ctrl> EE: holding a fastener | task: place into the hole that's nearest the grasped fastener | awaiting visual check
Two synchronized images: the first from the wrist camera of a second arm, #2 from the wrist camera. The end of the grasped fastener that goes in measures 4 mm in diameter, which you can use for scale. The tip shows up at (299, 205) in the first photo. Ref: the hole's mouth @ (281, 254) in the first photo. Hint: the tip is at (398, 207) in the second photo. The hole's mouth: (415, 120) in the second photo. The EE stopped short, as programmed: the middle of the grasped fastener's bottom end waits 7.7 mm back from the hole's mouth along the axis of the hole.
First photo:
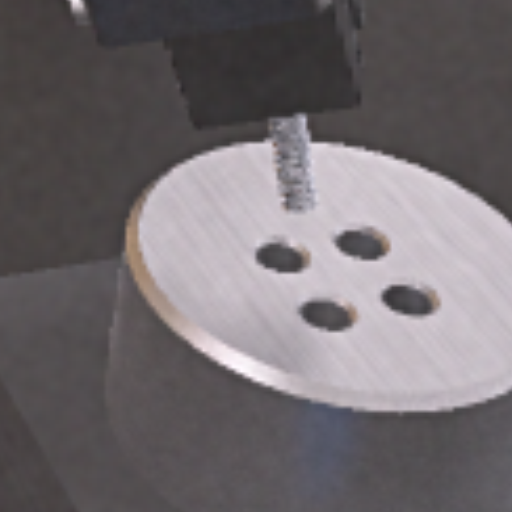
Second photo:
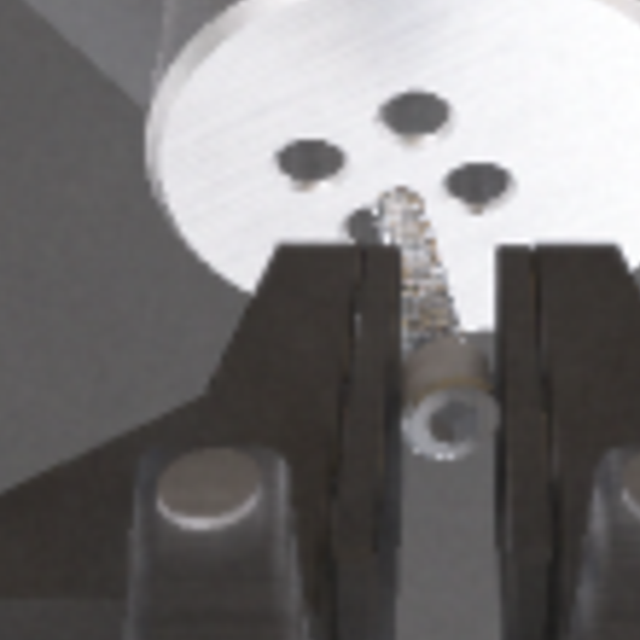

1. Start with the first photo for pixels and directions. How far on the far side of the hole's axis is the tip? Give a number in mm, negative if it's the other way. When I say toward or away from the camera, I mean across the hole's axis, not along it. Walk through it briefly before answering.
The first photo: tip at (299, 205), hole at (281, 254)
The second photo: tip at (398, 207), hole at (415, 120)
Let g be the gap along the axis, d the offset away from the first photo's camera, and s the offset to the right in the first photo
s ≈ 1.0 mm
In the first photo it looks 5.4 mm out along the axis: 0.81 g + 0.58 d = 5.4
In the second photo it looks -1.5 mm across the axis (right is positive): 1.0 d - 0.08 s = -1.5
Solving: g = 7.7 mm, d = -1.4 mm
=> -1.4
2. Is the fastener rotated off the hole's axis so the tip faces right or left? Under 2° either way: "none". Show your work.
Tip at (299, 205)
10 mm back along its center line: (286, 119)
If it were straight, that would be at (314, 127)
The difference has a component of 28.1 px left
At about 9.82 px/mm, that's 28.1 / 9.82 = 2.9 mm
Its rear end leans asin(2.9 / 10) = 17° that way, so its tip points right
=> Right
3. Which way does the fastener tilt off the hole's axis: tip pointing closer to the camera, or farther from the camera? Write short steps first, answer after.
If it were straight, the fastener would be seen about 56° from end-on
It's seen about 64° from end-on
Its rear end leans 64 - 56 = 8° farther from the camera, so its tip points closer to the camera
=> Closer
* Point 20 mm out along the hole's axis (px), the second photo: (423, 343)
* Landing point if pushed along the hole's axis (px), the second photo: (396, 128)
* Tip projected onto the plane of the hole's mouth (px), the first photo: (289, 264)
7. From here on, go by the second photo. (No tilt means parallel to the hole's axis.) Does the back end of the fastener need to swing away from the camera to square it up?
Yes
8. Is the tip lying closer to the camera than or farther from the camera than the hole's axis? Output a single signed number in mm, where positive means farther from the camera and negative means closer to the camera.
0.9
